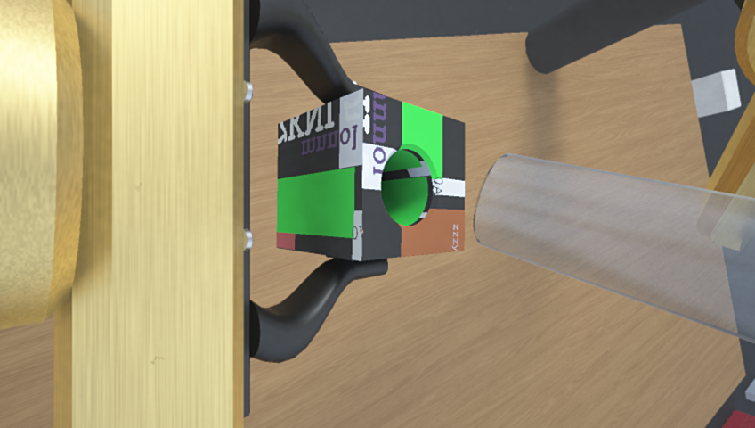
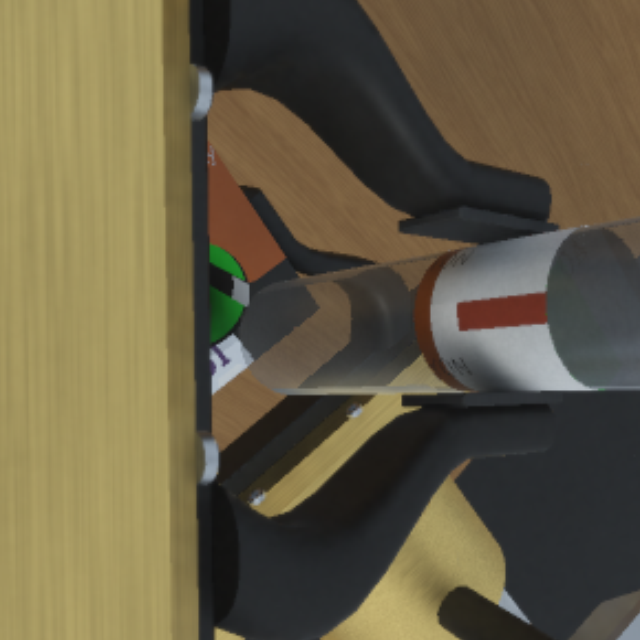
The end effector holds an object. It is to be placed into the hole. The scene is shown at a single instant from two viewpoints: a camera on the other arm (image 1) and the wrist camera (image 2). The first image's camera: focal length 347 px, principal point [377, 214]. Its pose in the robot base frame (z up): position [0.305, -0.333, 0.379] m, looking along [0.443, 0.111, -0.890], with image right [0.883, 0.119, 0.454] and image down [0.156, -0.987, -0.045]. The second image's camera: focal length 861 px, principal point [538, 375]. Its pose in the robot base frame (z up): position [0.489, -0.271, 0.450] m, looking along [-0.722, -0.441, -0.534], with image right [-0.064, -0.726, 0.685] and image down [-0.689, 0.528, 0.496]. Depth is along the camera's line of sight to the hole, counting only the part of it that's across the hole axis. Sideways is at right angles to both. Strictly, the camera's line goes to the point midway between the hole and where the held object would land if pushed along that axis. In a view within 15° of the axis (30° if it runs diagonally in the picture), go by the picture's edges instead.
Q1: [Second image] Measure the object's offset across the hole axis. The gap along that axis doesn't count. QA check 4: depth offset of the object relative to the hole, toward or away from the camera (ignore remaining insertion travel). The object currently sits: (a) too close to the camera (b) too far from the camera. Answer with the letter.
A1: b
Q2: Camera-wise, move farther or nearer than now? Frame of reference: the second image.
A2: Nearer
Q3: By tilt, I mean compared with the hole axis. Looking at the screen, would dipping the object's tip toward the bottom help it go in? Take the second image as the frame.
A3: No
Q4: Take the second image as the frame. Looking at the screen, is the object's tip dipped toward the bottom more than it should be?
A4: Yes
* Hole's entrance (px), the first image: [412, 187]
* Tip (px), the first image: [493, 199]
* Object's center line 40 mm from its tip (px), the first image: [703, 256]
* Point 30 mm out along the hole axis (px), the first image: [497, 180]
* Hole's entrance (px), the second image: [197, 298]
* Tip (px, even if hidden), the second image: [289, 338]
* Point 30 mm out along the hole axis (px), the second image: [251, 332]
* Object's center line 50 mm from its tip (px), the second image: [451, 322]
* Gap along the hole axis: 31.9 mm
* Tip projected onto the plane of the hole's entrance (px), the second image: [229, 302]
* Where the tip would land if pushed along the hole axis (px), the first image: [400, 202]
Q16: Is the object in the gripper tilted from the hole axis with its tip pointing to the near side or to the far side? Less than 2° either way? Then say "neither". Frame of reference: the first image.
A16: Near side
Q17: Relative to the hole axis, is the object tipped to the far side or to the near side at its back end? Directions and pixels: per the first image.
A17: Far side
